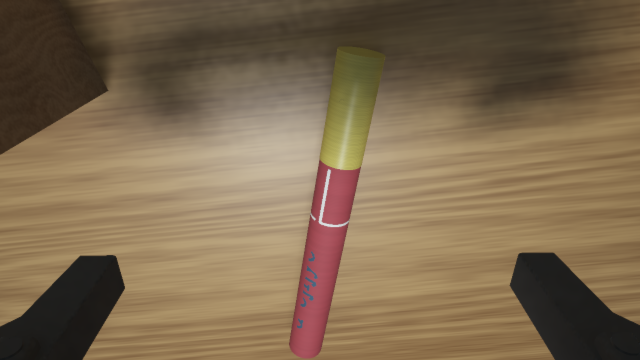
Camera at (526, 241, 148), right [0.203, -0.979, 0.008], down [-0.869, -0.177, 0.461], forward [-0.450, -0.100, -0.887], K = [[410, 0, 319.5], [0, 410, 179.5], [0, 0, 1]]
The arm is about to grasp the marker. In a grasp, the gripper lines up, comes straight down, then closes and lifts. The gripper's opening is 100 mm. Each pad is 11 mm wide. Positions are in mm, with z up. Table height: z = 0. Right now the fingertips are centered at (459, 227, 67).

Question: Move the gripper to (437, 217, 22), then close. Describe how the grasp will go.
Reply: The fingers miss it, and close on air.

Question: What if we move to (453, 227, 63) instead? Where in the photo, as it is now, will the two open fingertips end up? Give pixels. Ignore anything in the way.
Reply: (127, 281) and (498, 279)

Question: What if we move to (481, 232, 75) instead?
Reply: (78, 217) and (552, 214)

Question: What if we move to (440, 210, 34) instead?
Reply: (211, 260) and (497, 259)
